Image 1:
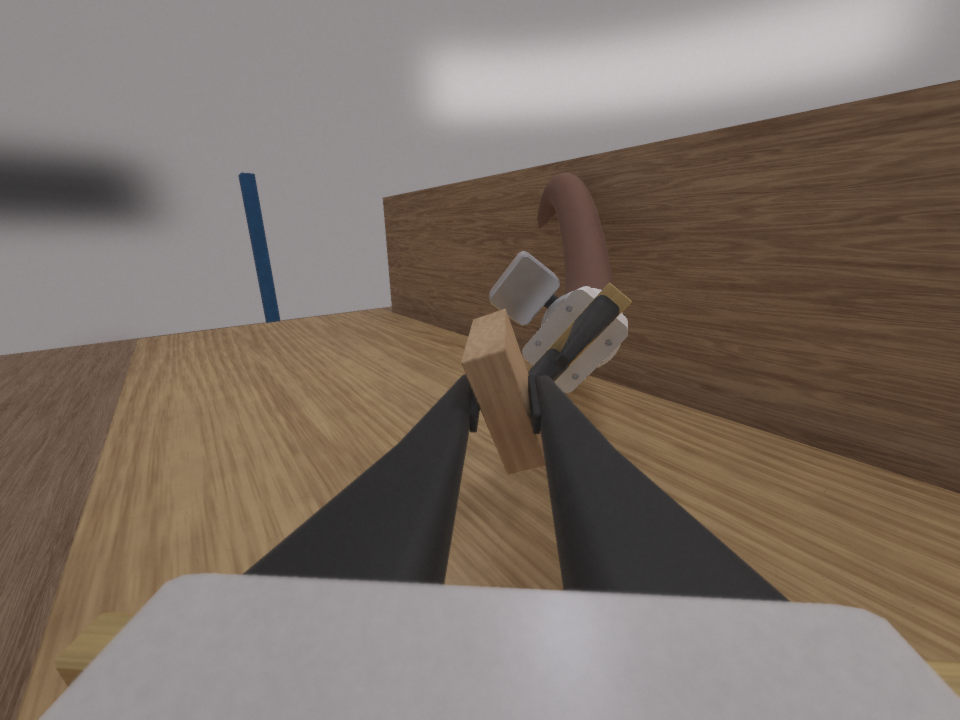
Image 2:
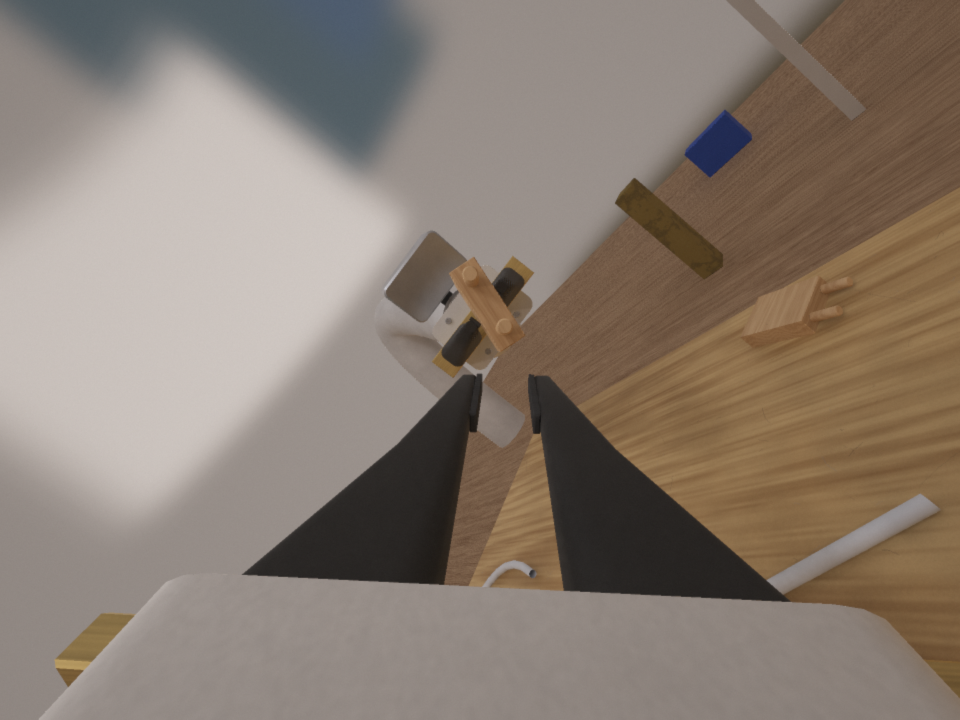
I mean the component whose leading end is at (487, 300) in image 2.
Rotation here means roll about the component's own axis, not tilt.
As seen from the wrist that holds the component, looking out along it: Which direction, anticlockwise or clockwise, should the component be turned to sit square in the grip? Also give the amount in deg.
19° clockwise
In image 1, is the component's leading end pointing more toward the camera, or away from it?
Away
